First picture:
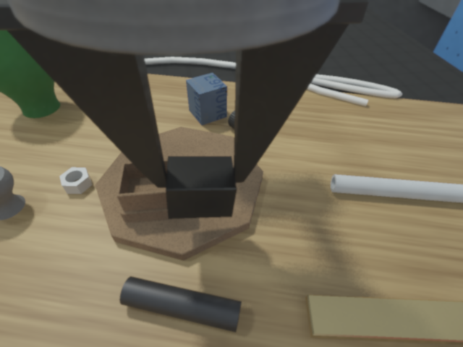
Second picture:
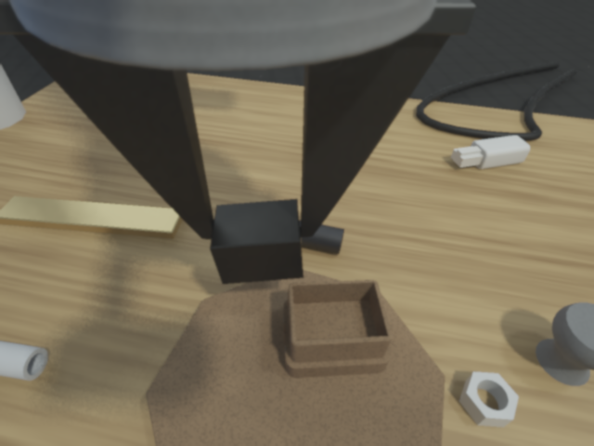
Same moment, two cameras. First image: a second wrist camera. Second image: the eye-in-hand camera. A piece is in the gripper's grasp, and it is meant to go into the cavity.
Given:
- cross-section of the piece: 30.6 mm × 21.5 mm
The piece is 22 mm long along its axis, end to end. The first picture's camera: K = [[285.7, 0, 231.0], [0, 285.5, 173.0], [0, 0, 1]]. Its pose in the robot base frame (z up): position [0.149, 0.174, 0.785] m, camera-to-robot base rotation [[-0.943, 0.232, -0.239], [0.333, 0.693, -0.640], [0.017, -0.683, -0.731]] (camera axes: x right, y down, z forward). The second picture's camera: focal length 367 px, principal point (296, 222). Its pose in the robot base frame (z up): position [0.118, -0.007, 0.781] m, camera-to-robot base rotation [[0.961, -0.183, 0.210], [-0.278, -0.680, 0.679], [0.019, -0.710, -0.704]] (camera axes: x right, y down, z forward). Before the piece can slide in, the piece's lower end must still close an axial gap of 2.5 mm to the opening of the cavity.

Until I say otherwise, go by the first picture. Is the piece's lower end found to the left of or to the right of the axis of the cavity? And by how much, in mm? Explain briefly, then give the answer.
Bottom at (200, 201), cavity at (150, 176)
Gap along the axis ≈ 2.5 mm
Pushed straight in, it lands at (200, 203)
Its miss has a component of 43.0 px right
Scale that way ≈ 1.9 px/mm
Offset = 43.0 / 1.9 = 22.6 mm
So: 22.6 mm right

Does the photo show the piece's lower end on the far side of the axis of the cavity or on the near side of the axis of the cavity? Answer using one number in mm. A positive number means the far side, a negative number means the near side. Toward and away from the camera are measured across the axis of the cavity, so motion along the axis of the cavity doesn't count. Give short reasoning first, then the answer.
The first picture: bottom at (200, 201), cavity at (150, 176)
The second picture: bottom at (263, 259), cavity at (337, 309)
Let g be the gap along the axis, d the offset away from the first picture's camera, and s the offset to the right in the first picture
s ≈ 22.6 mm
In the first picture it looks -18.6 mm out along the axis: 0.7 g + 0.71 d - 0.07 s = -18.6
In the second picture it looks 12.9 mm out along the axis: 0.54 g - 0.76 d - 0.37 s = 12.9
Solving: g = 2.4 mm, d = -26.3 mm
So: -26.3

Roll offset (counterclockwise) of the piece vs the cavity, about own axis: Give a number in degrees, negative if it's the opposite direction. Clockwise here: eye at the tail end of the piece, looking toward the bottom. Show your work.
Across its bottom, its midline runs from (170, 201) to (228, 200)
Matched to the cavity, that would run from (170, 202) to (228, 200)
So it's rolled about 1° clockwise
So: -1

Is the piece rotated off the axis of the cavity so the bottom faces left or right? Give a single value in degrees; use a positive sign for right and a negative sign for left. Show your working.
Bottom at (200, 201)
20 mm back along its center line: (200, 173)
If it were straight, that would be at (197, 174)
The difference has a component of 3.7 px right
At about 2.19 px/mm, that's 3.7 / 2.19 = 1.7 mm
Its tail end leans asin(1.7 / 20) = 5° that way, so its bottom points left
So: -5
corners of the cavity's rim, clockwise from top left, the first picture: (124, 163), (179, 159), (179, 189), (118, 194)
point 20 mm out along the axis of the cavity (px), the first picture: (143, 149)
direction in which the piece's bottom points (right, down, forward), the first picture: [-0.10, 0.69, 0.71]
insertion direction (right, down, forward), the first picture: [-0.02, 0.68, 0.73]
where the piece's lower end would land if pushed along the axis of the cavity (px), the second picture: (264, 263)

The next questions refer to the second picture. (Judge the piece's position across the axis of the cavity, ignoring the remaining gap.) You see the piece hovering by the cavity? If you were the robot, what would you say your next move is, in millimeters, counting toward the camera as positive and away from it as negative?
+19.7 mm

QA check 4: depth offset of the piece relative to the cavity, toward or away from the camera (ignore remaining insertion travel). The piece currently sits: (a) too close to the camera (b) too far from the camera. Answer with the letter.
b
